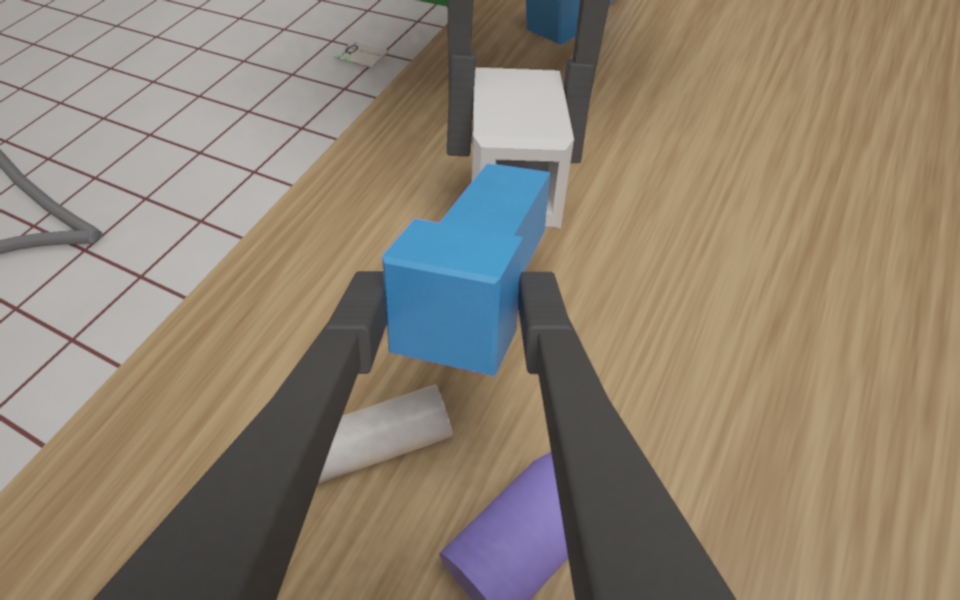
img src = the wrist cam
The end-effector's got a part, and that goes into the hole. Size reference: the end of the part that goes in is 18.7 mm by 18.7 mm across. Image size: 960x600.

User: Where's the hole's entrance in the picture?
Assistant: (524, 187)
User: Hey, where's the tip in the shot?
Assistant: (516, 197)
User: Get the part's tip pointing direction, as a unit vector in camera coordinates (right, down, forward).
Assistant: [0.30, -0.53, 0.79]
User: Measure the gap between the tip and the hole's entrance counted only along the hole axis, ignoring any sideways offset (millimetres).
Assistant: 15 mm
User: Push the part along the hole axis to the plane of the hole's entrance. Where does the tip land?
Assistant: (514, 170)
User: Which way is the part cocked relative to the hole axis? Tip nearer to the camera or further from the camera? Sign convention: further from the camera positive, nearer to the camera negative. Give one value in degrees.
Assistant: 9.9
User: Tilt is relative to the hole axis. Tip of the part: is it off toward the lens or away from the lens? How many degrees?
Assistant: Away from the lens, 9.9°
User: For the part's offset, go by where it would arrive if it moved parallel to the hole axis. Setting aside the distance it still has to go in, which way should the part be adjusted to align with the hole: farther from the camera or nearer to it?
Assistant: Farther
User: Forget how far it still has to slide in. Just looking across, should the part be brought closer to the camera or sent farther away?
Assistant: farther away
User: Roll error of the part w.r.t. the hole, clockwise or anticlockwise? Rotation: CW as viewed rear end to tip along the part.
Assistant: anticlockwise
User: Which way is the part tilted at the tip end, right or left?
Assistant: Right
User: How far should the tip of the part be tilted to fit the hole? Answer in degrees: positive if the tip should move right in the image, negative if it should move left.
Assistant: -16.5°
